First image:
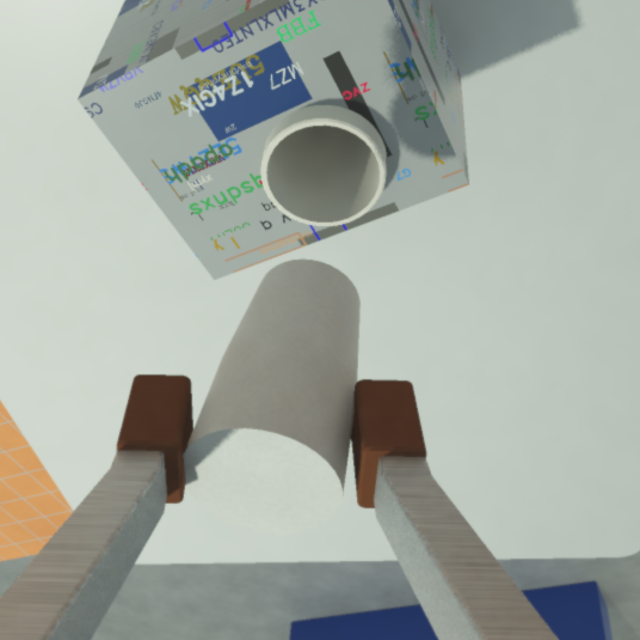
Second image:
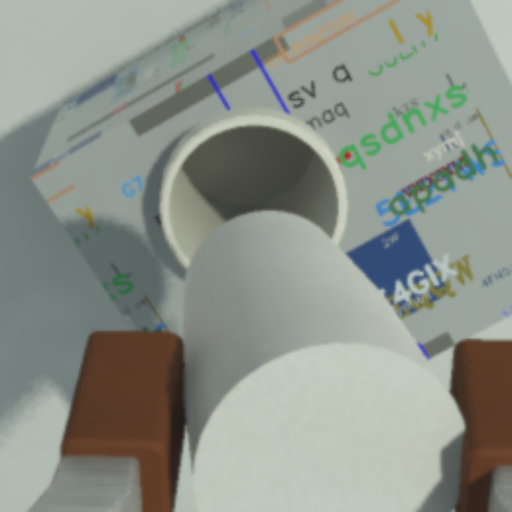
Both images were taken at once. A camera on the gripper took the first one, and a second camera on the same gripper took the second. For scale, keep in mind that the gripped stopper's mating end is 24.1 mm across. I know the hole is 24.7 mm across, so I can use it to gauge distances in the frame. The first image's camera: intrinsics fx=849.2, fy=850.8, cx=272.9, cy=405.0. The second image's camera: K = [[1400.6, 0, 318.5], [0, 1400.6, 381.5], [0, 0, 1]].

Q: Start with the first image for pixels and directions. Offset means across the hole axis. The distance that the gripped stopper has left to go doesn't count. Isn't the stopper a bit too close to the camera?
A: No

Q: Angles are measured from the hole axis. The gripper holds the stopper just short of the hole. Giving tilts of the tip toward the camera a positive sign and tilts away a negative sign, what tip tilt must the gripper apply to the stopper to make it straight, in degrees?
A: +2°

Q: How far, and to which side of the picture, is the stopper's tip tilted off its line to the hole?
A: 6° to the right

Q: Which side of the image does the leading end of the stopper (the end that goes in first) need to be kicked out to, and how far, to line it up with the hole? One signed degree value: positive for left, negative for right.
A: 6°
